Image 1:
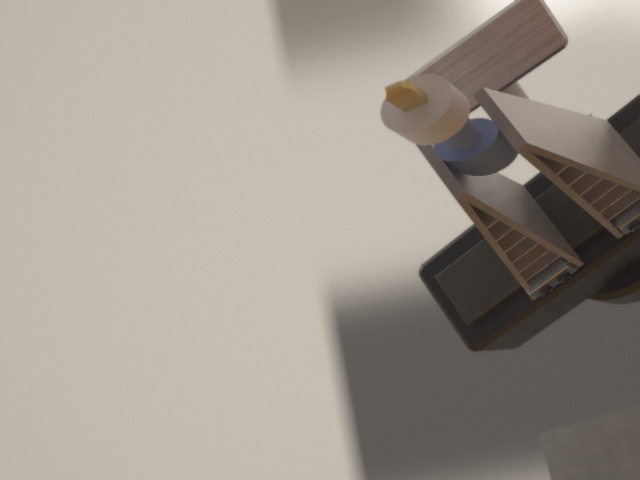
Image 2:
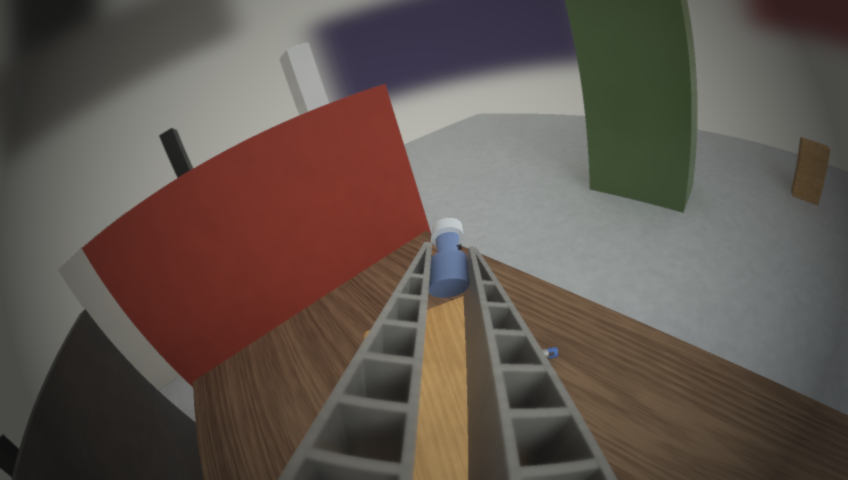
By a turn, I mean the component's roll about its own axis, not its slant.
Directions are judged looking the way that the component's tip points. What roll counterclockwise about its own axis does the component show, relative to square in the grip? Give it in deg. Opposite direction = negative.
20
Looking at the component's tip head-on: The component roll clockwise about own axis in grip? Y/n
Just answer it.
yes
